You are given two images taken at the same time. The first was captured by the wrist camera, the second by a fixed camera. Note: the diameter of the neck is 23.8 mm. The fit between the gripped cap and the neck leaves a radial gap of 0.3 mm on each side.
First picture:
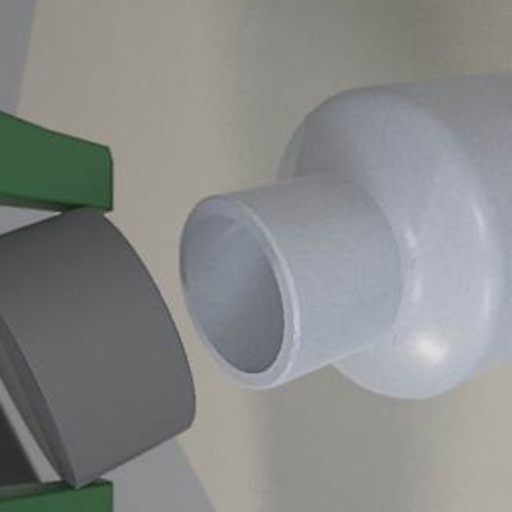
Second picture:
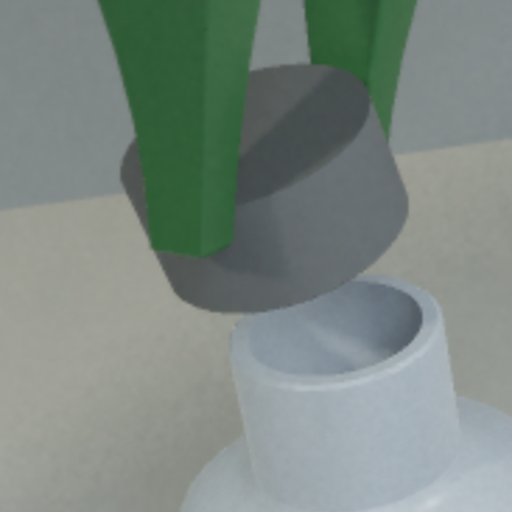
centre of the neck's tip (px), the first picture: [231, 296]
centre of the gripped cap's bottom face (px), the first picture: [132, 322]
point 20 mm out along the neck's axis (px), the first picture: [71, 346]
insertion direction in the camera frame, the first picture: [0.73, -0.30, 0.62]
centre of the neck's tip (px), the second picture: [335, 327]
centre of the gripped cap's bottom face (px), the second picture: [289, 237]
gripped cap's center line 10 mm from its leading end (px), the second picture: [257, 163]
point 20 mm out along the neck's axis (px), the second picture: [307, 171]
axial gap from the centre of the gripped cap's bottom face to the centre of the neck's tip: 11 mm
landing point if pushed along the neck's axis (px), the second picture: [305, 323]
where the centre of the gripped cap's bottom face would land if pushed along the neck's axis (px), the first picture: [215, 296]
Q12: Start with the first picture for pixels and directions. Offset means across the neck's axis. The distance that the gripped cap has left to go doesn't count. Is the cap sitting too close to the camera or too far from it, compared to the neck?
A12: Too far
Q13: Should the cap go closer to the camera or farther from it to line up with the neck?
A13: Closer
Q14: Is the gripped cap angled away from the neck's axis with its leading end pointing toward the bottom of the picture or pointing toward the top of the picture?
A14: up
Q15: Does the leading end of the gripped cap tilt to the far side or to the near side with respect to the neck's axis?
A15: near side
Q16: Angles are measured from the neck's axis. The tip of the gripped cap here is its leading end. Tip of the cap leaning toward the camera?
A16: Yes
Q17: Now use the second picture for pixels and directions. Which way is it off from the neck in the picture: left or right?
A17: Left
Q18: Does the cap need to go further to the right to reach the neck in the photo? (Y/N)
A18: Y
